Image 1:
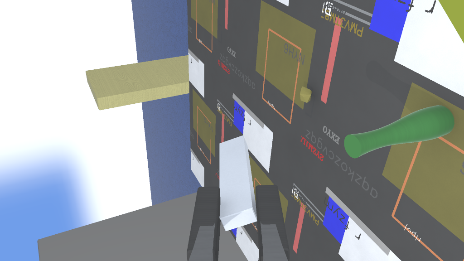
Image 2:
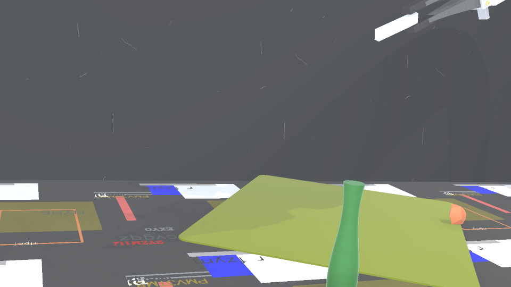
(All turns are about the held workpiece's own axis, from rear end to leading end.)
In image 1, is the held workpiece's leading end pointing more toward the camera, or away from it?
Away
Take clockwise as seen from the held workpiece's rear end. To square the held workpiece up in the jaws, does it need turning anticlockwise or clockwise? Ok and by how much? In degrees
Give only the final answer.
18° clockwise
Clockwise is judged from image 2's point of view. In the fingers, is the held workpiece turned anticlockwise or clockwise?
Clockwise
